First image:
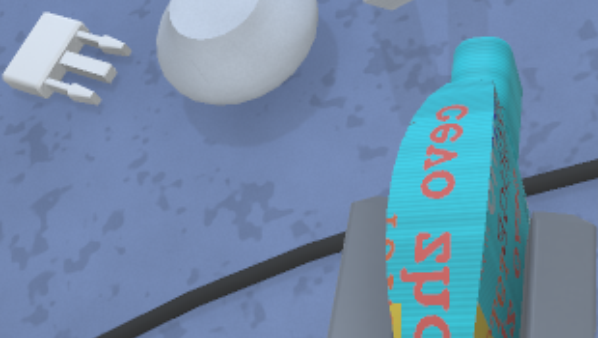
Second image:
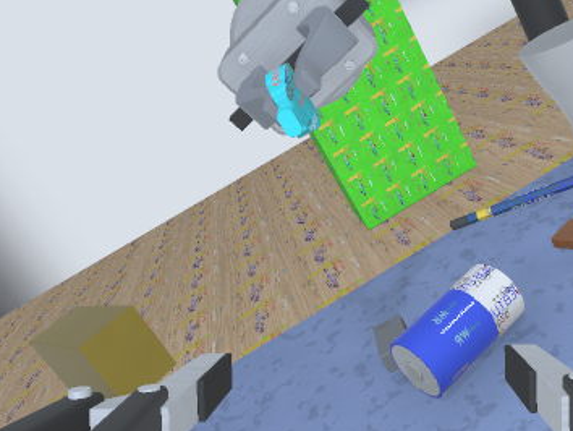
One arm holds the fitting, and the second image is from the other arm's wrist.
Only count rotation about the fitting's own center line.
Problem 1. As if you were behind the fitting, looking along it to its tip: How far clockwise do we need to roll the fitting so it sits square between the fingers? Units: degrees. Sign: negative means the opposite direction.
15
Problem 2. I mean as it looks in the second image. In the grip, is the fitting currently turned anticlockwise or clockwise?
Clockwise
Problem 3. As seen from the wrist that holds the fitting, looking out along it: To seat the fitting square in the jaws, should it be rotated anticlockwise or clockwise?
Clockwise
